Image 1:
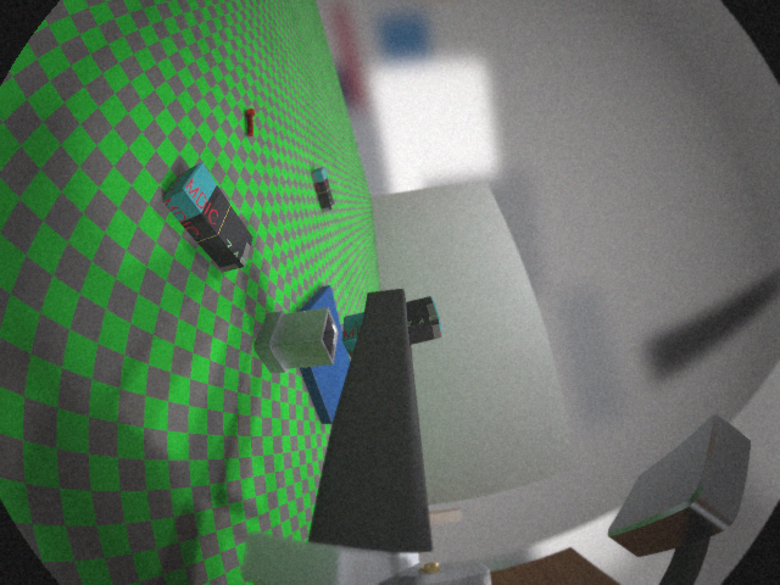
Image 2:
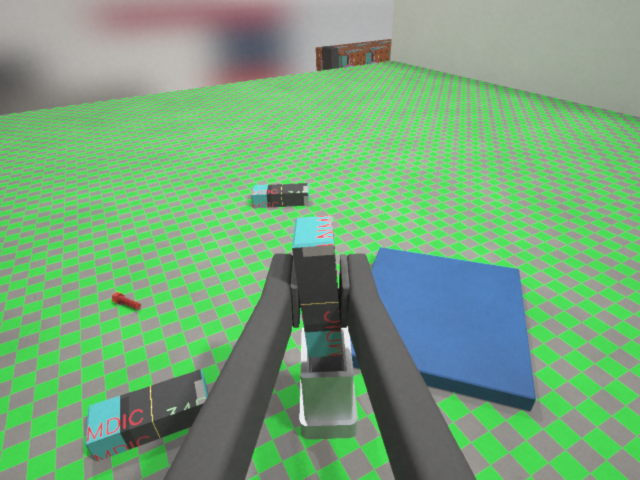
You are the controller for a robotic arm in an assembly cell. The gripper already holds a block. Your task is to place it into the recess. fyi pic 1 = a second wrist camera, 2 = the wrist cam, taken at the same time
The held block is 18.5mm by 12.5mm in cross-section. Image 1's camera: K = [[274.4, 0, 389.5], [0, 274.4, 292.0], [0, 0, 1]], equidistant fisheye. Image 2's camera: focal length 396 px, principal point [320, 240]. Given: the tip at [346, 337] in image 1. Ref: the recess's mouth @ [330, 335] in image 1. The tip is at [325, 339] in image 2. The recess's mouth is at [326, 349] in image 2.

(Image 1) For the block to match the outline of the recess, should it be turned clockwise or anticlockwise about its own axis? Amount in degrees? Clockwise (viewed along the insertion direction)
0.9° anticlockwise
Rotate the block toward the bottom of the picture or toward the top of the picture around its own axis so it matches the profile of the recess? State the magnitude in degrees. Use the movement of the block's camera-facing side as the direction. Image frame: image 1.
0.9° down
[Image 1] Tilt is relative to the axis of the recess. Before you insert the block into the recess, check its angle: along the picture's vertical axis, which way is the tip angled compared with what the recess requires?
Down
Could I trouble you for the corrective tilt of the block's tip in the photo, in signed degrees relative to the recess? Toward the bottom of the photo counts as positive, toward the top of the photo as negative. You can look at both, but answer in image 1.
-4.5°
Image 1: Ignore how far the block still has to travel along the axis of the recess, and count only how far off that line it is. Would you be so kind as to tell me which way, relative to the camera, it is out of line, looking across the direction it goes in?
Toward the camera
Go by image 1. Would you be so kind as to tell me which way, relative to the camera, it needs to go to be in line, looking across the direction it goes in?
Away from the camera
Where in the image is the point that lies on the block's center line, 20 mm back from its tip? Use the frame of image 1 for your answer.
[383, 328]
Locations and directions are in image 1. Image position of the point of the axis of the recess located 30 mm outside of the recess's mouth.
[385, 327]
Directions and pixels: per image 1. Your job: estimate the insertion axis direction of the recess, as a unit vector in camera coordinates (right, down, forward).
[-0.98, 0.16, 0.08]
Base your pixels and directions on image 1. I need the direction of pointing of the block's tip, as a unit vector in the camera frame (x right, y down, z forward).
[-0.97, 0.23, 0.07]
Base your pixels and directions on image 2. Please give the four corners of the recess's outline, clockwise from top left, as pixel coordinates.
[309, 332], [341, 331], [344, 369], [308, 370]
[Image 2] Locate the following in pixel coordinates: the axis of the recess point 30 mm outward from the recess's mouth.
[324, 292]
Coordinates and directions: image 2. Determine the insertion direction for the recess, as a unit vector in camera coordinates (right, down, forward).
[0.03, 0.83, 0.55]
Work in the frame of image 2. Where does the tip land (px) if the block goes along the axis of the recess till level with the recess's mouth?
[326, 355]
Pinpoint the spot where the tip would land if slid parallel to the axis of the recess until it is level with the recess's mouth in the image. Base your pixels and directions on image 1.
[329, 339]
